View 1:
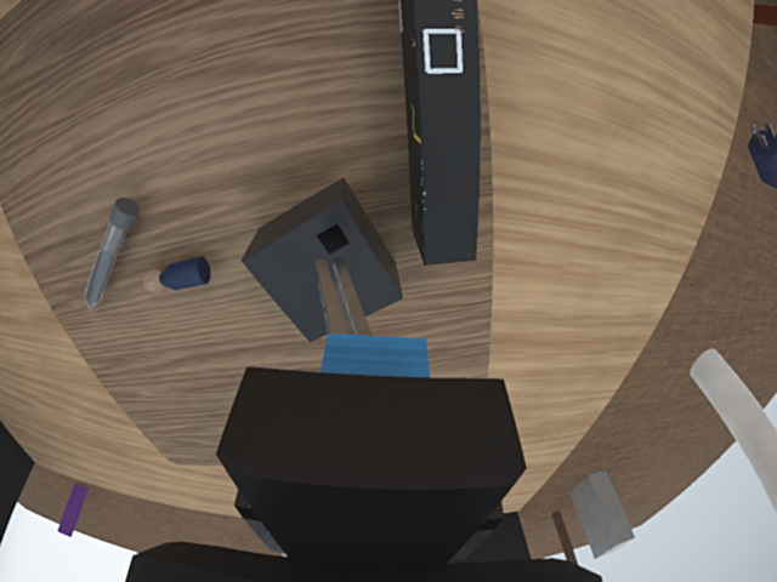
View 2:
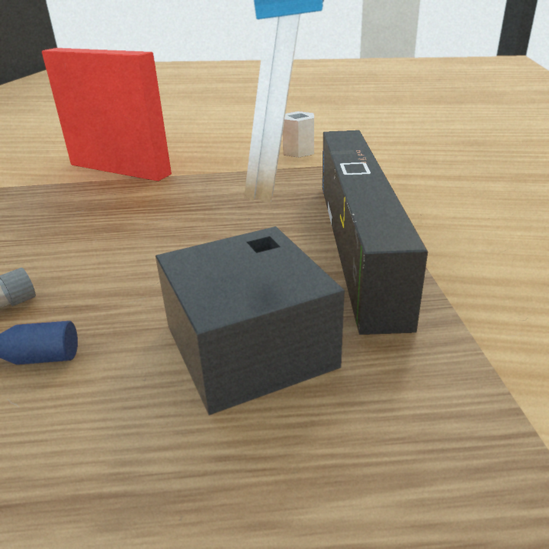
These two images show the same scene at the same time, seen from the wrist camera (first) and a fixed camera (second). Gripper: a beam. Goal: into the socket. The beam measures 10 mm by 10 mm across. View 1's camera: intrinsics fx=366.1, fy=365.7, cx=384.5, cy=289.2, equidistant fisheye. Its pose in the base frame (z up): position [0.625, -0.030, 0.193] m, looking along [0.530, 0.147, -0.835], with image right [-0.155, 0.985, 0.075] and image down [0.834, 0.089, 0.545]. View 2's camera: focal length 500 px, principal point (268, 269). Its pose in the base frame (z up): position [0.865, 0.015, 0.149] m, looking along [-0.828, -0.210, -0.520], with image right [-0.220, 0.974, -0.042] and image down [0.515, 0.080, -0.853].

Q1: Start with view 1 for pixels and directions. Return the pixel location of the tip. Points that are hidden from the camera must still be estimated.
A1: (329, 270)
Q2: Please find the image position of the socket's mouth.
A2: (333, 239)
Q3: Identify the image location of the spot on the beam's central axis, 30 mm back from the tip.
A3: (341, 312)
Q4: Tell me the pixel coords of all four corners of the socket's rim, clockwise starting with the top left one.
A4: (315, 235), (337, 223), (350, 243), (329, 254)
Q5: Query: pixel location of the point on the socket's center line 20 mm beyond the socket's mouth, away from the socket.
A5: (330, 261)
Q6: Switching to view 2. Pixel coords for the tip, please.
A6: (258, 196)
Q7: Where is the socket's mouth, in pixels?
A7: (263, 244)
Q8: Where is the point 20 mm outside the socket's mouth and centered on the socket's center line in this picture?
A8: (260, 198)
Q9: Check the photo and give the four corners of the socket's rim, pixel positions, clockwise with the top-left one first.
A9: (246, 241), (269, 236), (280, 246), (256, 253)
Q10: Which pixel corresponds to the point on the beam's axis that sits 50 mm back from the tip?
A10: (278, 55)
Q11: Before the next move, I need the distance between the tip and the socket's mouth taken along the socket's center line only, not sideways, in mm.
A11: 22 mm
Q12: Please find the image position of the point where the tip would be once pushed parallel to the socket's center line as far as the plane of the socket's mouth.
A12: (261, 247)
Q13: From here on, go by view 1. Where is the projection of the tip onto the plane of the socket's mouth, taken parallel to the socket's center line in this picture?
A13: (332, 244)
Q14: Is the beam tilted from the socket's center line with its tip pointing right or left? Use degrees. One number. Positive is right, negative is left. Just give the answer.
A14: -9
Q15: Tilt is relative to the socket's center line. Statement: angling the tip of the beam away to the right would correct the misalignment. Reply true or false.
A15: true
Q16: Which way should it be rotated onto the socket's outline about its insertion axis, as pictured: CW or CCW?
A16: CCW
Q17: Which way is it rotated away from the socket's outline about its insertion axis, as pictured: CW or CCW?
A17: CW
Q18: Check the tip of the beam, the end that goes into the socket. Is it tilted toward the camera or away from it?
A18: Away from it
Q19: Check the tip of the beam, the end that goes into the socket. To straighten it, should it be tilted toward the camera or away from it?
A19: Toward the camera
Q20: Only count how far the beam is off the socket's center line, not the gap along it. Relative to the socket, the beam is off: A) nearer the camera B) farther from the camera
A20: B
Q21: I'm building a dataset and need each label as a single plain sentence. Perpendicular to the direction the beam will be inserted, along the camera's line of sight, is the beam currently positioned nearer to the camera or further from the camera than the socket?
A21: It is positioned further from the camera.
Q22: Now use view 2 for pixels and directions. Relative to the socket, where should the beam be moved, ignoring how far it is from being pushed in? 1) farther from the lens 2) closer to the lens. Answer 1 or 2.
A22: 1
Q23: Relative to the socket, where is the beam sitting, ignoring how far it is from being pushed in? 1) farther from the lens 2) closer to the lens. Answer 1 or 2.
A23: 2
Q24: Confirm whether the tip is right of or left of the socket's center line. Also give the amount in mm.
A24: Left, 1 mm
